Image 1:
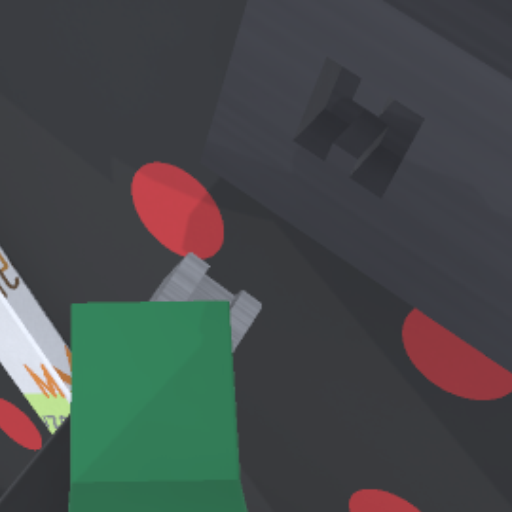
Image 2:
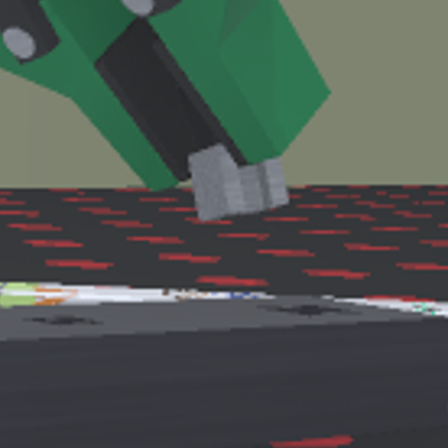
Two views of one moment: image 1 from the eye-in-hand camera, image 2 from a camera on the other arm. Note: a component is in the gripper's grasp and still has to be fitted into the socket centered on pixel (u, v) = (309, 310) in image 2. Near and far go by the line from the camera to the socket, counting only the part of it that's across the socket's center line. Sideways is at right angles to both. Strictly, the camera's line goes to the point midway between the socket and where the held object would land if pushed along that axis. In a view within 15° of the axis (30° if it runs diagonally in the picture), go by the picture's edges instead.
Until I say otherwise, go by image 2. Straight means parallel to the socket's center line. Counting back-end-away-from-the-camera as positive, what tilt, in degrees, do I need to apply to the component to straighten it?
-6 degrees

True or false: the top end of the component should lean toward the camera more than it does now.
True

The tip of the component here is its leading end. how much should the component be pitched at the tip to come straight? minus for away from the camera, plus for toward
-6°

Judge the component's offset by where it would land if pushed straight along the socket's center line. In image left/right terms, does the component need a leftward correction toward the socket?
No

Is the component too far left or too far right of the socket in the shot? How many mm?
Left, 9 mm

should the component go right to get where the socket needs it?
yes

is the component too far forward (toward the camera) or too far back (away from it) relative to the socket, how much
too far back, 14 mm

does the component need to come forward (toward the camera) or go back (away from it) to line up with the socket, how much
forward, 14 mm

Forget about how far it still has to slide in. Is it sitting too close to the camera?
No

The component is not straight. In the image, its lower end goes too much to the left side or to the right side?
right

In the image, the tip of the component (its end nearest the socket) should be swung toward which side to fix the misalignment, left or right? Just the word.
left
